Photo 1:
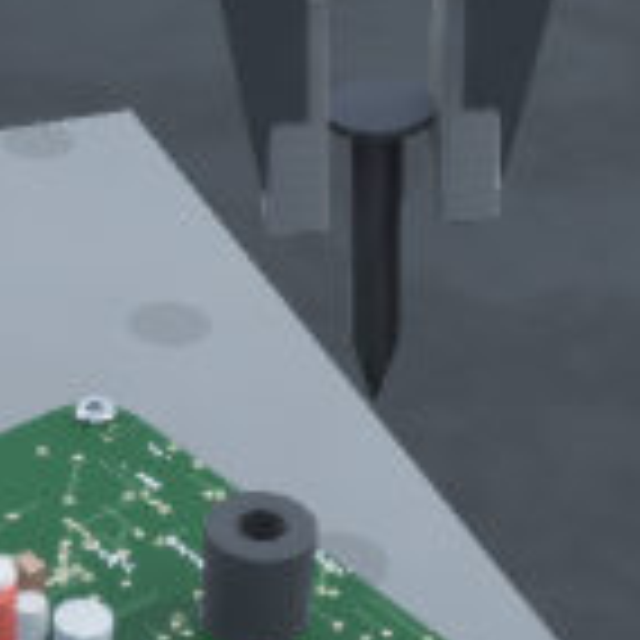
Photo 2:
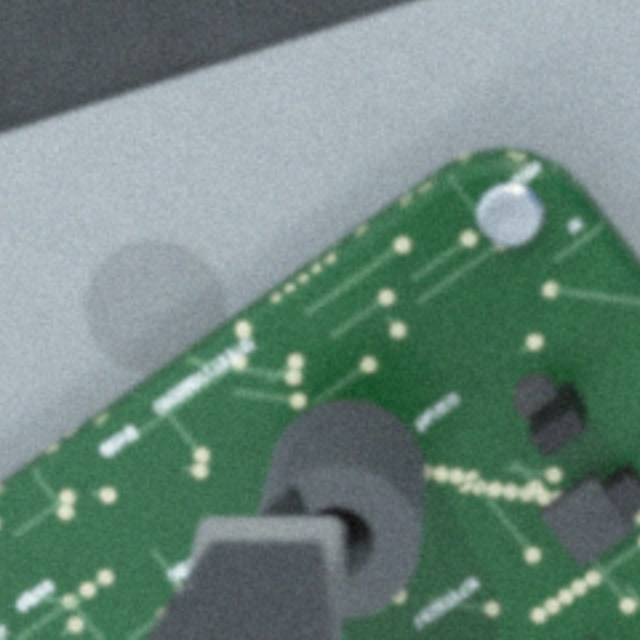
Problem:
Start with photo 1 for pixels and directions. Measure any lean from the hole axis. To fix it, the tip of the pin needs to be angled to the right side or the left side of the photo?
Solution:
It needs to be angled to the left side.
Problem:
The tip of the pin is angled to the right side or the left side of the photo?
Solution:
It is angled to the right side.
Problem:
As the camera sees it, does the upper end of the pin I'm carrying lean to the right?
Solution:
No
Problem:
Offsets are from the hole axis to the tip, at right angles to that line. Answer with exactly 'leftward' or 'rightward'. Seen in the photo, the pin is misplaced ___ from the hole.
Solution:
rightward
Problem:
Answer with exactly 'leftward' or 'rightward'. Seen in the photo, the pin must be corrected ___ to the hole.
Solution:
leftward
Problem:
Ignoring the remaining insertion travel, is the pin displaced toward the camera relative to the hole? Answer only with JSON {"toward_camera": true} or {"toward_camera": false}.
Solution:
{"toward_camera": false}
